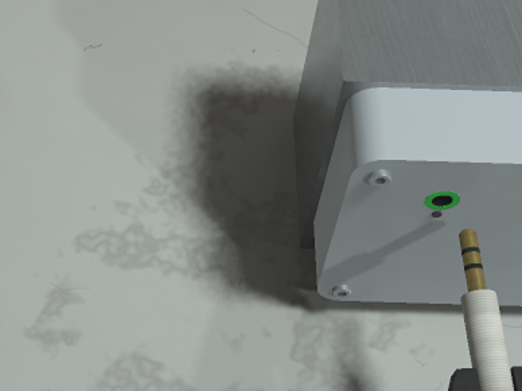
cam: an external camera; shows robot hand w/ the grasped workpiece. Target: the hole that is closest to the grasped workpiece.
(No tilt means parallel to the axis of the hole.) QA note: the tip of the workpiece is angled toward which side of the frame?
Left
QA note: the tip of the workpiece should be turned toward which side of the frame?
Right
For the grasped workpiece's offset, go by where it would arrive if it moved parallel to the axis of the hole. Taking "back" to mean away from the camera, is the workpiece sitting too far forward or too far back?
too far back
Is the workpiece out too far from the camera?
Yes
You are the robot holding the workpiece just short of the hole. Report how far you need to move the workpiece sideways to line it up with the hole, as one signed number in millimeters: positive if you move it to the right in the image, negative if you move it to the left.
-4 mm
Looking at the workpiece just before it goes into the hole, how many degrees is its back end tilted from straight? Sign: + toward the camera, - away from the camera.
-6°
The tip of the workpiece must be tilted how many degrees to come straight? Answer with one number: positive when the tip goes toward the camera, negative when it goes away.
-6°
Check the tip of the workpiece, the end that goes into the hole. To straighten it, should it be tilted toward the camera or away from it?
Away from it
